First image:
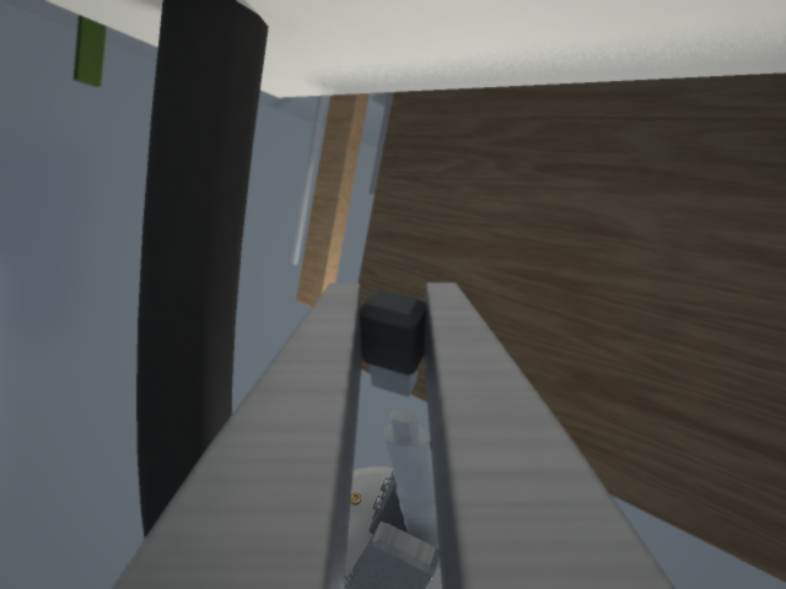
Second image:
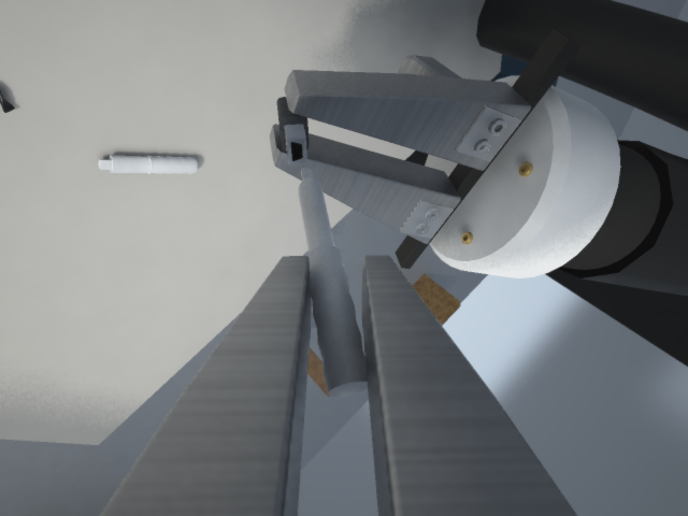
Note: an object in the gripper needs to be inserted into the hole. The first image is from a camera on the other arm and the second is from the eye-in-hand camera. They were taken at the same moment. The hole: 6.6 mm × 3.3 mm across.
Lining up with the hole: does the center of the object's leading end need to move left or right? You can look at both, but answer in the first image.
Left
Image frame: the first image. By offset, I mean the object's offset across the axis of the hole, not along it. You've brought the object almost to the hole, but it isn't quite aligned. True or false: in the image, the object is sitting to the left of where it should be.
False
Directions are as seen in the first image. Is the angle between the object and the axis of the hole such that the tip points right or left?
Left
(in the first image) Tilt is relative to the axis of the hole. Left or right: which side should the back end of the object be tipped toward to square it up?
Left
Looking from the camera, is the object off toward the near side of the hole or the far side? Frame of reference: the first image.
Near side
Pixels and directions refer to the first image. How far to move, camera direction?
3 mm away from the camera.
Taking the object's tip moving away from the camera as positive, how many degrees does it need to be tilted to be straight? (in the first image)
-6°
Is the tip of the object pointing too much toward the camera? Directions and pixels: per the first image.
No
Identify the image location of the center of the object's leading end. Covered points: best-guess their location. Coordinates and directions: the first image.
(401, 416)
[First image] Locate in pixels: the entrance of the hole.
(394, 383)
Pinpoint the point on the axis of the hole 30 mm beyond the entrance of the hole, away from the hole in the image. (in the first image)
(395, 457)
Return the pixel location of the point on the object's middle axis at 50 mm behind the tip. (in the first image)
(427, 534)
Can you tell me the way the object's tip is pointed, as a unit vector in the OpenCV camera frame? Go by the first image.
[-0.16, -0.84, -0.52]
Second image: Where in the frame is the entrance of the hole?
(297, 151)
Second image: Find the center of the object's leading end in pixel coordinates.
(306, 175)
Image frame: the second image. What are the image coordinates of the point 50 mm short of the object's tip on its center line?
(339, 340)
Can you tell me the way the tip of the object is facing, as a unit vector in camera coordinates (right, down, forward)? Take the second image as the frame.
[-0.19, -0.84, 0.51]
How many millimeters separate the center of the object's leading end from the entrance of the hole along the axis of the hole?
8 mm
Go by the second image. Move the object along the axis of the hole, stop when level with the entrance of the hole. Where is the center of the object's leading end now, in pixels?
(304, 158)
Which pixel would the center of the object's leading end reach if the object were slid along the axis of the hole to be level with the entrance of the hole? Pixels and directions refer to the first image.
(401, 392)
